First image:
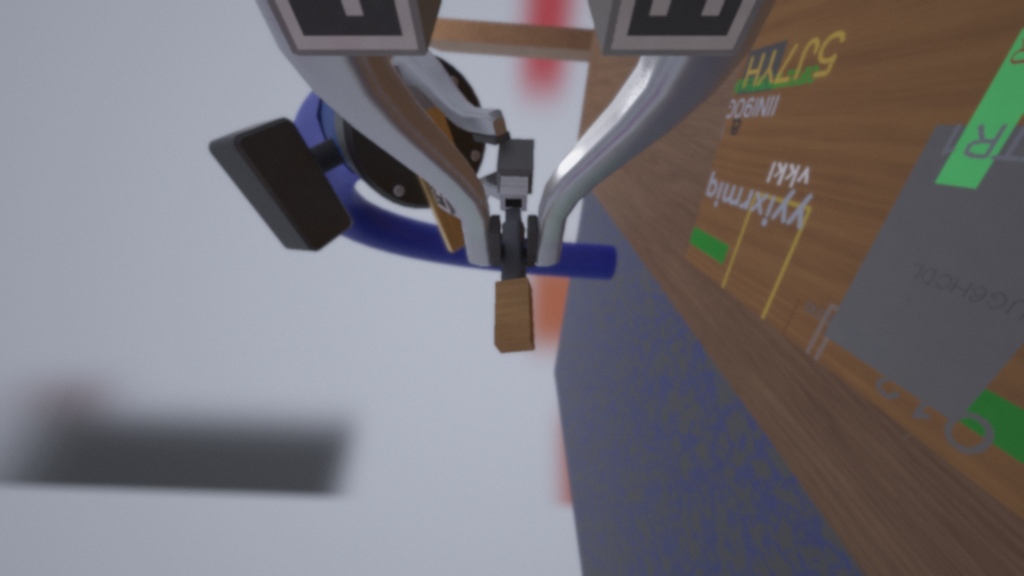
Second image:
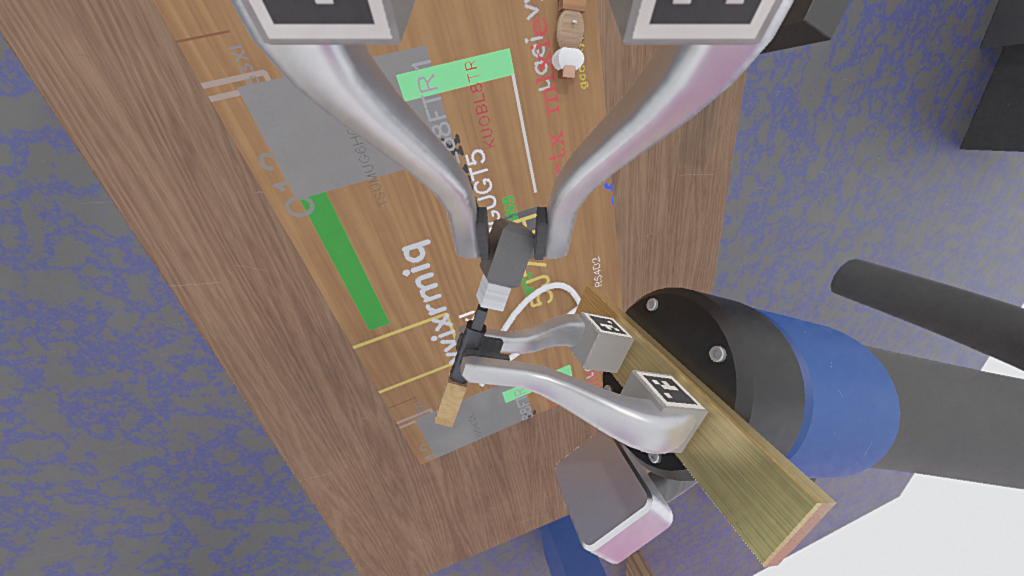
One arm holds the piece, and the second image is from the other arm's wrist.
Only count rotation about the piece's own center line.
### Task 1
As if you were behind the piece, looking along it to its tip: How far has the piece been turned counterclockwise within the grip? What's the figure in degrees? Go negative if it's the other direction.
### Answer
13
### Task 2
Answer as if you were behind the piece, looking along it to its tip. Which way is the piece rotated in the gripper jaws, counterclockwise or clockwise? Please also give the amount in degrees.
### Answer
Counterclockwise, 13°
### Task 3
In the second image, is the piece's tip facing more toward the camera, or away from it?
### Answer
Toward
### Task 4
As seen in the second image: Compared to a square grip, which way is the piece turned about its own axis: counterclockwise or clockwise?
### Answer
Clockwise
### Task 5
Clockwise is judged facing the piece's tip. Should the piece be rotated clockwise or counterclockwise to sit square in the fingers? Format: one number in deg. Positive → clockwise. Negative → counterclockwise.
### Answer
-13
